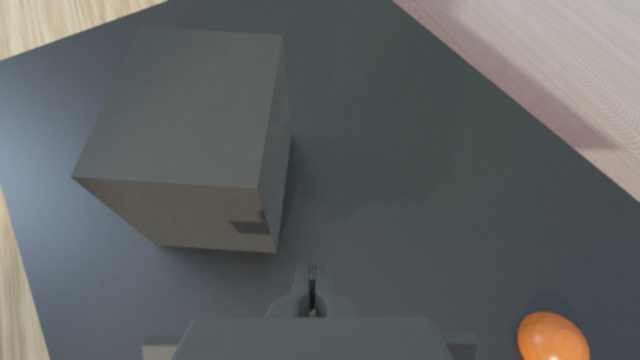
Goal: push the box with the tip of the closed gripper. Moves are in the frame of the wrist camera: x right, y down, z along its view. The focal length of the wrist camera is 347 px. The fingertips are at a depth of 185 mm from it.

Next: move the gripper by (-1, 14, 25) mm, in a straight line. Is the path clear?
Yes
